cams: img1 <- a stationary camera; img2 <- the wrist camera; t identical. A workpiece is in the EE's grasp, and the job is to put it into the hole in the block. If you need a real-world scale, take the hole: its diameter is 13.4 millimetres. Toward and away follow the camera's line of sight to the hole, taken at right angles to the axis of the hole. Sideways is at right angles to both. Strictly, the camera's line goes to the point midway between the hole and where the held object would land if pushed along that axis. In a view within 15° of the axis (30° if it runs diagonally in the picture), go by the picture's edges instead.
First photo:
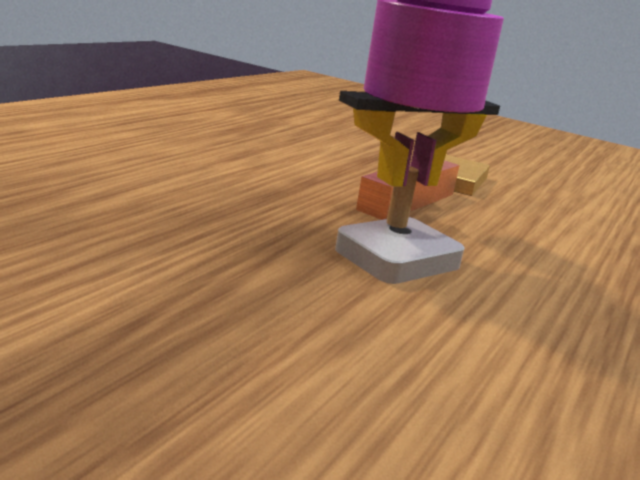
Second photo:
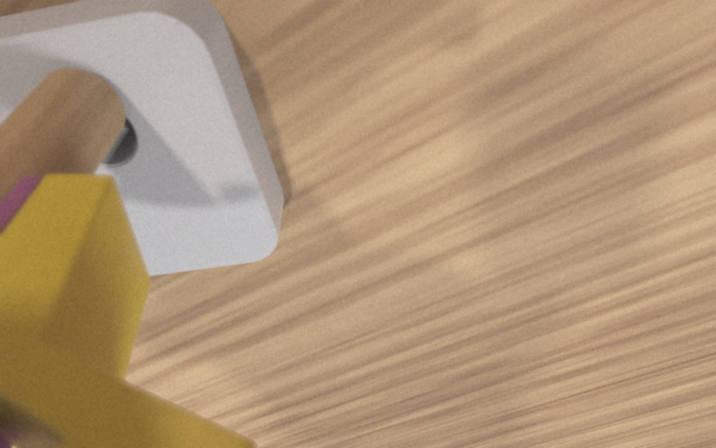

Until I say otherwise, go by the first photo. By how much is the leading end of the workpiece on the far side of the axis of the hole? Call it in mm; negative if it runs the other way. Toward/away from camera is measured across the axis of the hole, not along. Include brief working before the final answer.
The first photo: tip at x=396, y=223, hole at x=400, y=229
The second photo: tip at x=83, y=105, hole at x=94, y=133
Let g be the gap along the axis, d the offset away from the first photo's camera, and s the offset to the right in the first photo
s ≈ -3.0 mm
In the first photo it looks 3.2 mm out along the axis: 0.94 g + 0.35 d = 3.2
In the second photo it looks -2.9 mm out along the axis: 0.64 g - 0.76 d - 0.09 s = -2.9
Solving: g = 1.4 mm, d = 5.4 mm
Answer: 5.4
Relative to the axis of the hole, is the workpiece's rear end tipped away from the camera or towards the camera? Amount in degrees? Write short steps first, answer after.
Tip at x=396, y=223
20 mm back along its center line: x=402, y=193
If it were straight, that would be at x=402, y=193
The difference has a component of 0.0 px towards the camera
At about 0.5 px/mm, that's 0.0 / 0.5 = 0.0 mm
Its rear end leans asin(0.0 / 20) = 0° that way
Answer: 0 degrees
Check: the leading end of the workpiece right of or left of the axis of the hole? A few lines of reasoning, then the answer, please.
Tip at x=396, y=223, hole at x=400, y=229
Gap along the axis ≈ 1.4 mm
Pushed straight in, it lands at x=396, y=225
Its miss has a component of 4.9 px left
Scale that way ≈ 1.64 px/mm
Offset = 4.9 / 1.64 = 3.0 mm
Answer: left
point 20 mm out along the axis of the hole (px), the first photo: x=406, y=199
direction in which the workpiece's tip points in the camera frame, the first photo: [-0.15, 0.91, 0.39]
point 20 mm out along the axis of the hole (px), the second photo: x=41, y=209
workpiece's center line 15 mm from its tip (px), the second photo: x=42, y=159
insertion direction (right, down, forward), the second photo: [-0.01, -0.66, 0.75]
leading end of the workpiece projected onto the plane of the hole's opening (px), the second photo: x=86, y=101
